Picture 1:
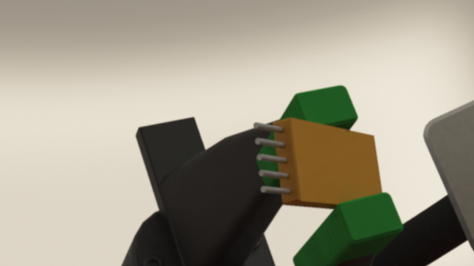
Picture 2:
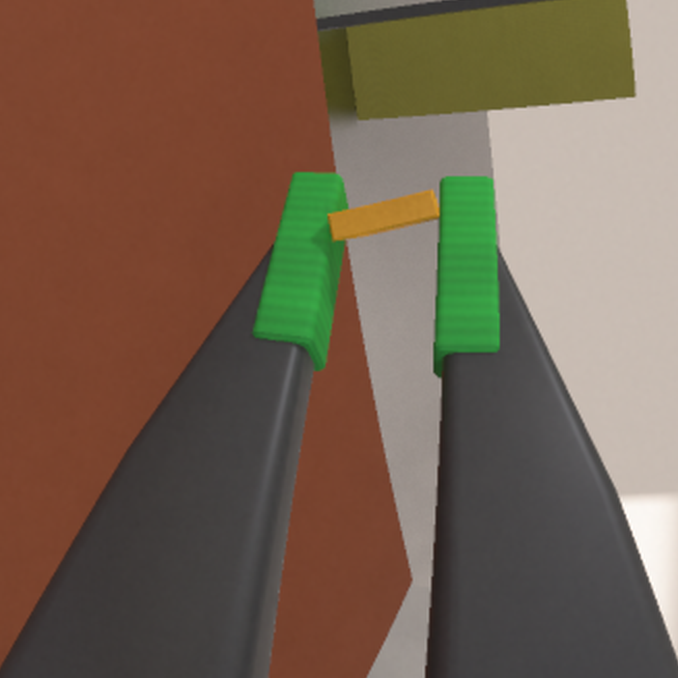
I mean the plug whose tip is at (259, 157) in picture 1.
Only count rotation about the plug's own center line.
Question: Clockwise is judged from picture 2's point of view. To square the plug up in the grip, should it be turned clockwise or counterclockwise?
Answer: clockwise
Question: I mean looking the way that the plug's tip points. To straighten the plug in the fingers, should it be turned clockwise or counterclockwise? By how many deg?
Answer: clockwise, 15°
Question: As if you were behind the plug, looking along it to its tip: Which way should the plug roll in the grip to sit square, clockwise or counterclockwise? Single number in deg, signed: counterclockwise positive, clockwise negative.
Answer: -15
